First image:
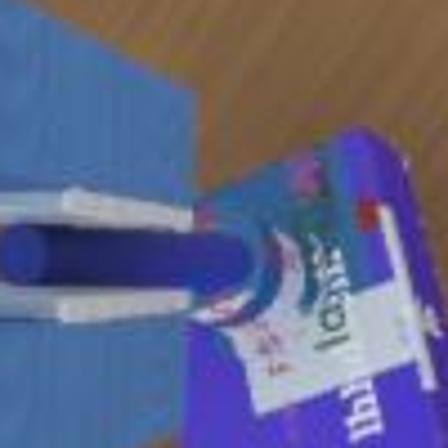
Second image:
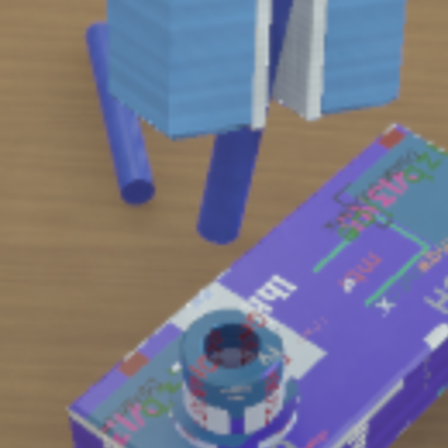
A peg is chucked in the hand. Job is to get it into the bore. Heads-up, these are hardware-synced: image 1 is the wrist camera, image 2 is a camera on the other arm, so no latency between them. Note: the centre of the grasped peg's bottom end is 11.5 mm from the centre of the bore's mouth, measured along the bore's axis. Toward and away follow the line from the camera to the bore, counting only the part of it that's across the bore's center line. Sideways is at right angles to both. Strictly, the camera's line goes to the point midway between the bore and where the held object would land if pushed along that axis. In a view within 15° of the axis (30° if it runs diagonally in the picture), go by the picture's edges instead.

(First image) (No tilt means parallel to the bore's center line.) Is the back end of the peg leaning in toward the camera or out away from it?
toward
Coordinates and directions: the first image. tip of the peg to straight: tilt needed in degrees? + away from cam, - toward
-6°
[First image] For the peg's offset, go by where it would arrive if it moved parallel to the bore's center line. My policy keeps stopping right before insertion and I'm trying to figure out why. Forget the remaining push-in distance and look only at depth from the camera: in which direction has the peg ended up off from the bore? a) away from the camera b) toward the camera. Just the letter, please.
b
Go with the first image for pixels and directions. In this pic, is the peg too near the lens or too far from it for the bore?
Too near
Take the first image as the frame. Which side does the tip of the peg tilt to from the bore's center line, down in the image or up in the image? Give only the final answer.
up
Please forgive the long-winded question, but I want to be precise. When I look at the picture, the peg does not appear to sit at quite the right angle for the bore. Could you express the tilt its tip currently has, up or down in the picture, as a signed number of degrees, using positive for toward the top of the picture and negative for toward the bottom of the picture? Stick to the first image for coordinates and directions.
+12°
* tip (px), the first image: [229, 261]
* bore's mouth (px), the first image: [210, 260]
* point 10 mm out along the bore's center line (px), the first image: [165, 236]
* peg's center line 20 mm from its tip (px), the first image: [126, 258]
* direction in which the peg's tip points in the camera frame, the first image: [0.55, 0.08, 0.83]
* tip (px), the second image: [217, 229]
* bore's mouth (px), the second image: [231, 344]
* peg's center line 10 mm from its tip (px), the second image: [231, 166]
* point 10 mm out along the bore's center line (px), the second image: [229, 292]
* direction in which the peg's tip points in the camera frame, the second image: [-0.19, 0.67, 0.72]
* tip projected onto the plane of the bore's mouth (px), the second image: [220, 291]
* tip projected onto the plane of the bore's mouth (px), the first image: [278, 287]
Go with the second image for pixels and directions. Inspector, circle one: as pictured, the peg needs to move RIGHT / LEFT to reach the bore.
Right
